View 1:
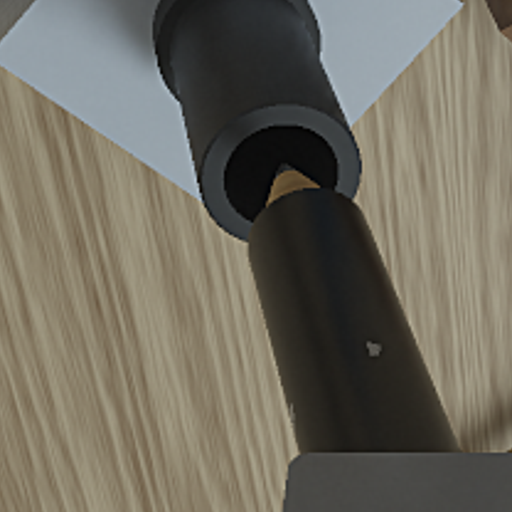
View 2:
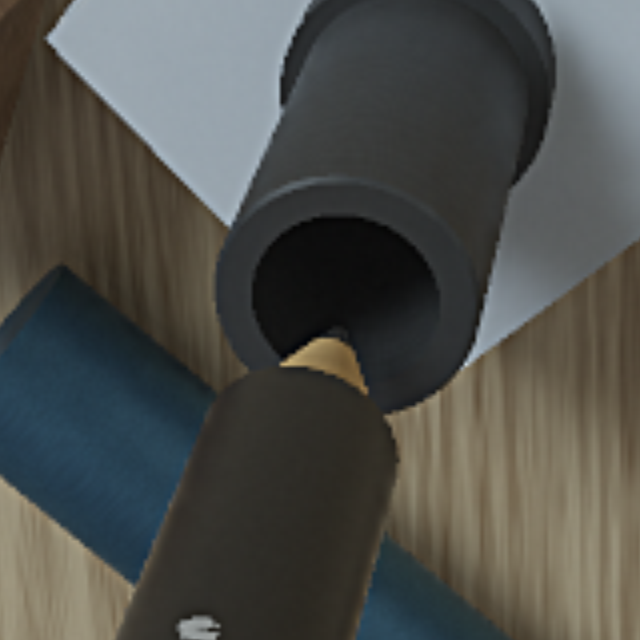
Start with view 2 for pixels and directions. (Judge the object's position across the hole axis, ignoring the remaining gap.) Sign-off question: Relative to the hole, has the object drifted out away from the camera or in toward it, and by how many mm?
Out away from the camera, 2.0 mm

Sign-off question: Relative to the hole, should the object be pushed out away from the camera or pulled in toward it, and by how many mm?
In toward the camera, 2.0 mm
